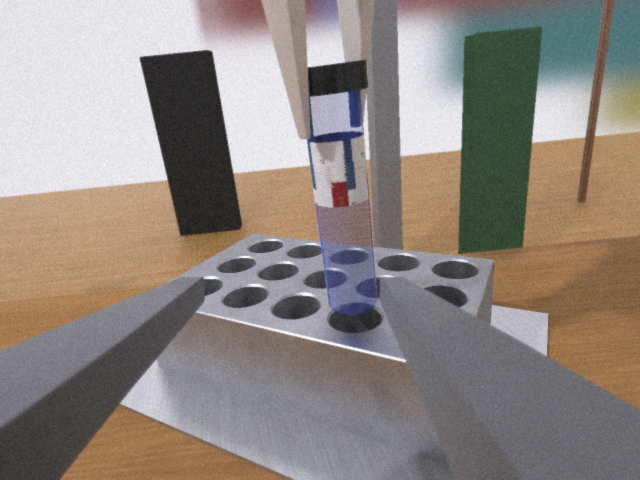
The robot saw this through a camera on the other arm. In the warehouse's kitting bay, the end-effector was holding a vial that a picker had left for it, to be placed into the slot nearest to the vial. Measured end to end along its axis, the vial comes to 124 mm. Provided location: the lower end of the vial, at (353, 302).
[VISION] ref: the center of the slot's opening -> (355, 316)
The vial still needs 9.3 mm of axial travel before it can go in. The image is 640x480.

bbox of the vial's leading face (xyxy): [331, 290, 375, 314]
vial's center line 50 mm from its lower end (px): (344, 219)
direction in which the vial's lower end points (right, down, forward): [0.12, 0.91, 0.39]
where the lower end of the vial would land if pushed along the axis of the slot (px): (354, 316)
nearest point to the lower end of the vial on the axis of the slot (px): (354, 302)
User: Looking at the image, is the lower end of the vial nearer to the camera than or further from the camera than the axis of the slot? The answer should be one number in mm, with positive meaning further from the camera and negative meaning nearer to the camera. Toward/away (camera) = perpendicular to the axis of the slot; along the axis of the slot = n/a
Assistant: 0.5
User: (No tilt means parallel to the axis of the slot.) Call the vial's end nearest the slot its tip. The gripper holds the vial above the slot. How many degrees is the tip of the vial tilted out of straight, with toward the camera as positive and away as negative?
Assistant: -2°
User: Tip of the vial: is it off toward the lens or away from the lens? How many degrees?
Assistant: Away from the lens, 2°
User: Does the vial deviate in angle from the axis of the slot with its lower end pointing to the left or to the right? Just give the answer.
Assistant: right
